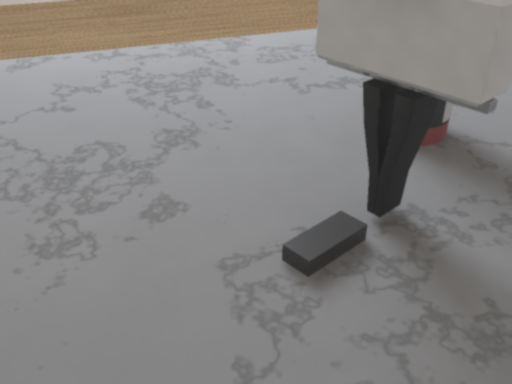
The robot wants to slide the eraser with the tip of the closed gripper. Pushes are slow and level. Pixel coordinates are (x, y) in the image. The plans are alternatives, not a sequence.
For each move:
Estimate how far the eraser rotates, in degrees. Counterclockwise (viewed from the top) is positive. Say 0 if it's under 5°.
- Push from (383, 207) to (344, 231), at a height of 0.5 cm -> 0
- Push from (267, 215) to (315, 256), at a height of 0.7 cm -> 36
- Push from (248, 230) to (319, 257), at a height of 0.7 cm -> 41
